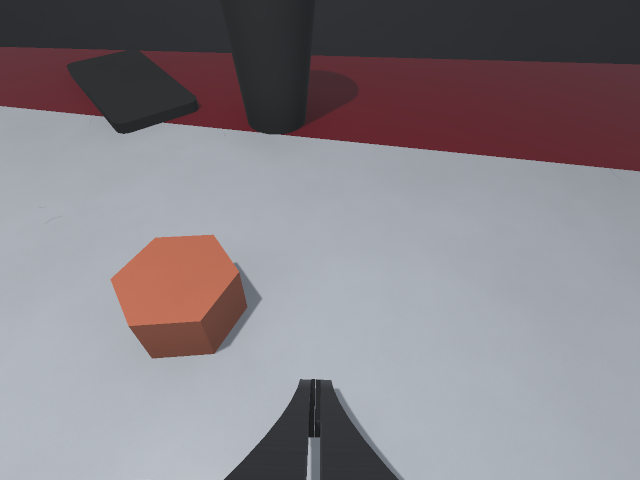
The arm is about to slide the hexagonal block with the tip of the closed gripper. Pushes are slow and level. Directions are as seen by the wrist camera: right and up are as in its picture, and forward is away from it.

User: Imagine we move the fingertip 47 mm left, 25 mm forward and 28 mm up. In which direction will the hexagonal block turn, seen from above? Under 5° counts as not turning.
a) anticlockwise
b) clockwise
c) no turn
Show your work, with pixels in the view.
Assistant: The push goes from [315, 385] to [212, 301].
In the view, it goes mostly left.
The center of mass is at [183, 294]. Projected to the push's height, it's at [186, 299].
The push's line passes above the center of mass.
Pushing left, above the center of mass, turns it counterclockwise.
Answer: a

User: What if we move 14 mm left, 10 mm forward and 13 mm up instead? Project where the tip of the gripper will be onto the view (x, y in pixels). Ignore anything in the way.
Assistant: [280, 345]
